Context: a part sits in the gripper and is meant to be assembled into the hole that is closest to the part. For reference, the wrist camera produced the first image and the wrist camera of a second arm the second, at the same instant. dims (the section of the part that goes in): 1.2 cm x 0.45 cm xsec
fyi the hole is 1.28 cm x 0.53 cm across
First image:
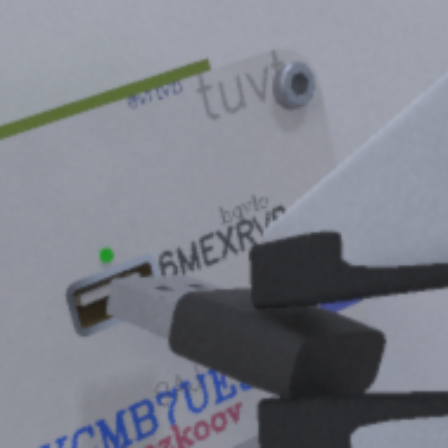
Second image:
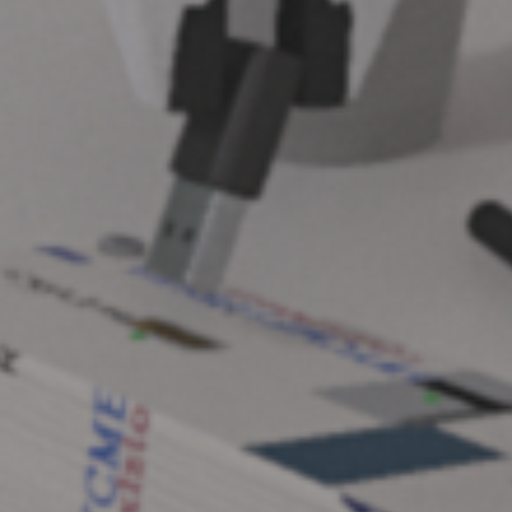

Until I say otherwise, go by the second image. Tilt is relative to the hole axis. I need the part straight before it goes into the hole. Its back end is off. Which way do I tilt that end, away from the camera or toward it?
Toward the camera.
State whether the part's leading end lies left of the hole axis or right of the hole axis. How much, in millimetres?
0.0 mm
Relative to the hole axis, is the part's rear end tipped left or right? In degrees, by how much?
12° right
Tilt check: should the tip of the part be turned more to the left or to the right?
right
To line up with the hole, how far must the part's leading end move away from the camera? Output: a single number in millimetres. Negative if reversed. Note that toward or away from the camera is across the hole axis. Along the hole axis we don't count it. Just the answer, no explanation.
0.0
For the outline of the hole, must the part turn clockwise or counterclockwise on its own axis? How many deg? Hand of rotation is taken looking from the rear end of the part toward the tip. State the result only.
17° counterclockwise
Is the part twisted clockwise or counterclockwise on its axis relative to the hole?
clockwise
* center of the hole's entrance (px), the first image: (116, 295)
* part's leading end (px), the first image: (145, 293)
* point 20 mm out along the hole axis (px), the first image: (221, 290)
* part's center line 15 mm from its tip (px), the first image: (233, 326)
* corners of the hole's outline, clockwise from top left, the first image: (71, 291), (149, 260), (159, 298), (81, 330)
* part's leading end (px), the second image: (178, 283)
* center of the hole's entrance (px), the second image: (172, 334)
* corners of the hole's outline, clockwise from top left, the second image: (121, 322), (155, 319), (225, 346), (191, 350)
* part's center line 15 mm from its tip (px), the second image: (220, 163)
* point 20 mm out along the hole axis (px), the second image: (192, 168)
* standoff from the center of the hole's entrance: 6.2 mm
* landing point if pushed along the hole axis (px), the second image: (172, 334)
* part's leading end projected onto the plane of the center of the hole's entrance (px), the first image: (116, 295)
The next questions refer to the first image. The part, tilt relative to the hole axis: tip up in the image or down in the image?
up
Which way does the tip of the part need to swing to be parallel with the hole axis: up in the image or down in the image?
down
